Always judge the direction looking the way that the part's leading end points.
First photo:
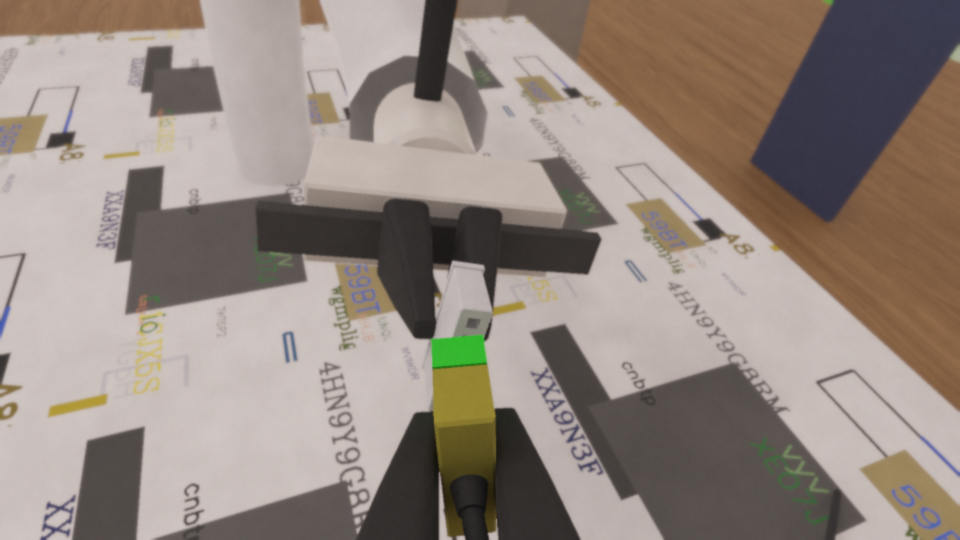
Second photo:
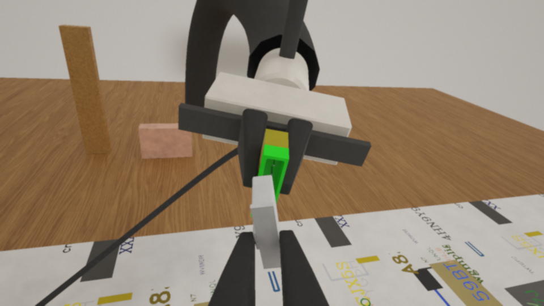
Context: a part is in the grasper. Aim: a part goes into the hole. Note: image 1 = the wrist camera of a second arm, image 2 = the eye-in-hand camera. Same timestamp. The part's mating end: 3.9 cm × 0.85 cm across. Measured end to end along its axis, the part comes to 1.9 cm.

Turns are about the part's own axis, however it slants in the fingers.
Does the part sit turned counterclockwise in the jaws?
yes
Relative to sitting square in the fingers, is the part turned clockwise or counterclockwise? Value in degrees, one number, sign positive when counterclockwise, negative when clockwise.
+5
